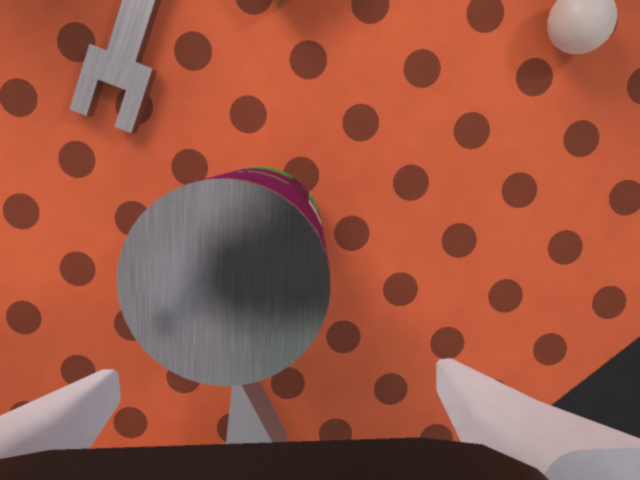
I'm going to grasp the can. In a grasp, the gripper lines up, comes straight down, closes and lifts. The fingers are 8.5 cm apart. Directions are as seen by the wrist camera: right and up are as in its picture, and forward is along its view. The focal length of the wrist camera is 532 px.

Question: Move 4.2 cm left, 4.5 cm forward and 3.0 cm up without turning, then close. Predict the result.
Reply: A finger hits the can on the way in.

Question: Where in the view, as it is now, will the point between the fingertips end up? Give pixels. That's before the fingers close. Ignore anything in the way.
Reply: (168, 263)

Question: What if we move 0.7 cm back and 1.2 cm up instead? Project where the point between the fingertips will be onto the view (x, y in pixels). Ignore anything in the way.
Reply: (276, 341)

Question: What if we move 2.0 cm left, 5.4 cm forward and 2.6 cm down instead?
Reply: (236, 412)

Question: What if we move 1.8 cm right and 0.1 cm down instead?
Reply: (344, 384)

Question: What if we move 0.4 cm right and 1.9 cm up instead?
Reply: (293, 311)
